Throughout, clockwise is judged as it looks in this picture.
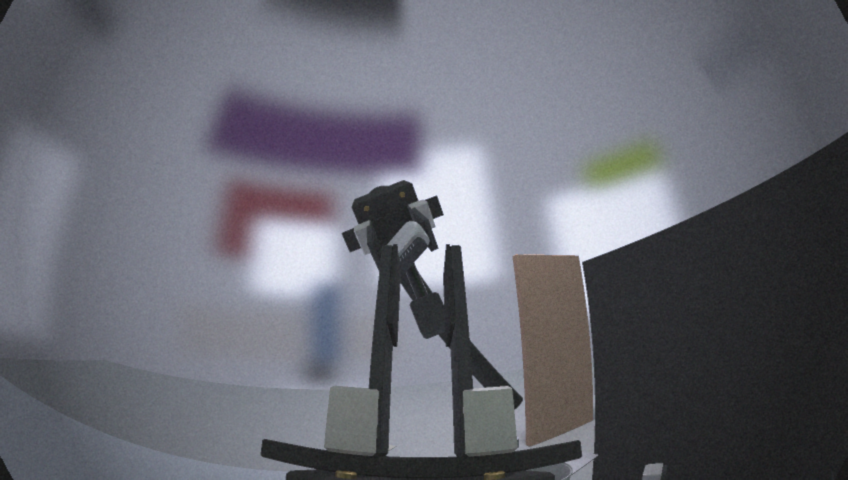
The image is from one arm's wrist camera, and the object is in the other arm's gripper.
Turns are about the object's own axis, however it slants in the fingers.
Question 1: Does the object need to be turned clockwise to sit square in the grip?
yes
